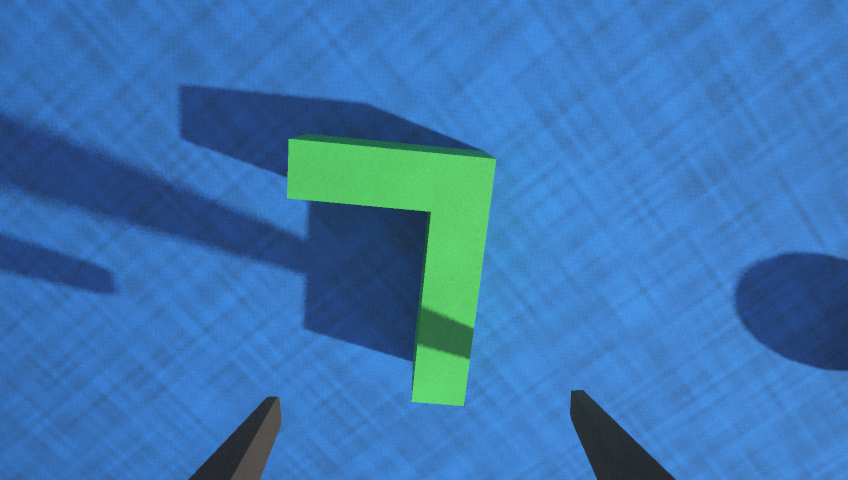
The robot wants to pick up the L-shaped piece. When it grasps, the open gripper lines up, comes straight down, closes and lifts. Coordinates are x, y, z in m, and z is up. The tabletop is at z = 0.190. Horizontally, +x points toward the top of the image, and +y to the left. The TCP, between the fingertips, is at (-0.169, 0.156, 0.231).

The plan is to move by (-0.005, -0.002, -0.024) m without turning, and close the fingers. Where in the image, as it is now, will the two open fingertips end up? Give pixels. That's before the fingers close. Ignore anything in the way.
(306, 378) and (554, 373)

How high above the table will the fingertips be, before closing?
0.018 m

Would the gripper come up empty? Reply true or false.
false
